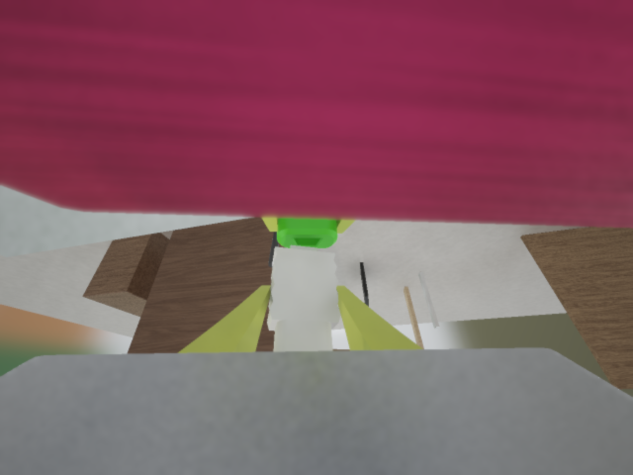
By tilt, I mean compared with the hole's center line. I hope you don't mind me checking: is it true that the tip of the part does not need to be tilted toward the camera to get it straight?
No
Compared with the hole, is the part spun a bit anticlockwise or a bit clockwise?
clockwise
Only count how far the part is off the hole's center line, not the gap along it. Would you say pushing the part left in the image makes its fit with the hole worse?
Yes
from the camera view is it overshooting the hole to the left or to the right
to the left
